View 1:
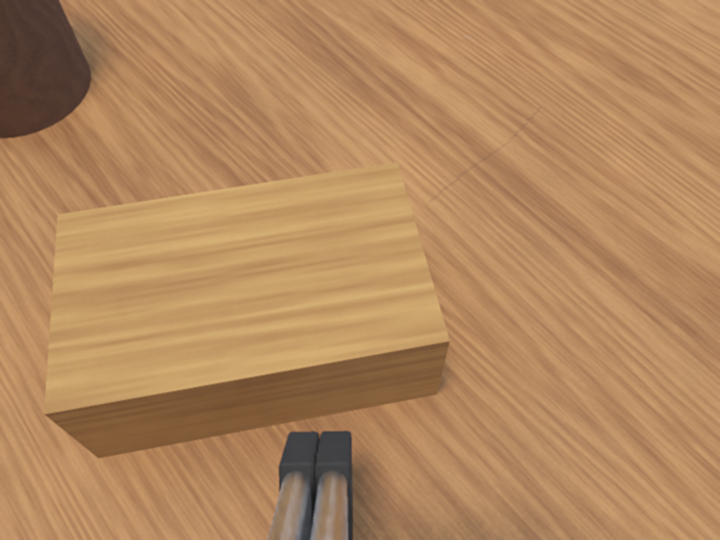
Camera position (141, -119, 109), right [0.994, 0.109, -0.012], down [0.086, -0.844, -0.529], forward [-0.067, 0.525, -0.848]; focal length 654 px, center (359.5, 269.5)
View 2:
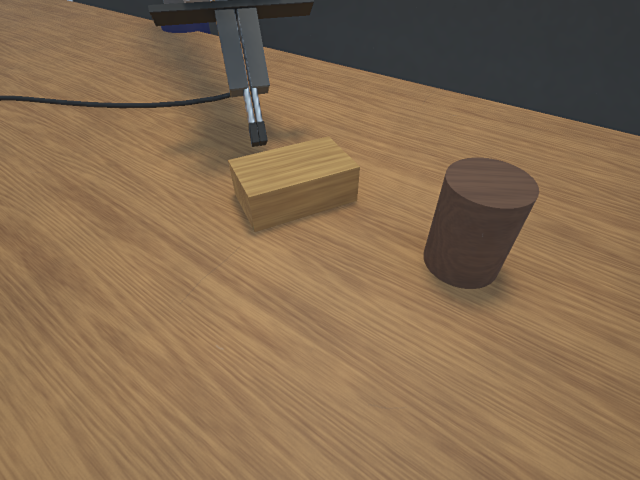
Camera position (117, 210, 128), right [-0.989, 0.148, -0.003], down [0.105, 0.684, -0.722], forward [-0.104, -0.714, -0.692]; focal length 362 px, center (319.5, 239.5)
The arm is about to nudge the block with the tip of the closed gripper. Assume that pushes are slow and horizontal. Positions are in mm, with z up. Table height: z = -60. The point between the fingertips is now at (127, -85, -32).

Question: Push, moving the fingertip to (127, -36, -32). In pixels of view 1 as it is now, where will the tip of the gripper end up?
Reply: (348, 281)

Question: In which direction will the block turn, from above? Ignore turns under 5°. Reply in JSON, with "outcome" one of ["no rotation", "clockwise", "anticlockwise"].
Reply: {"outcome": "anticlockwise"}
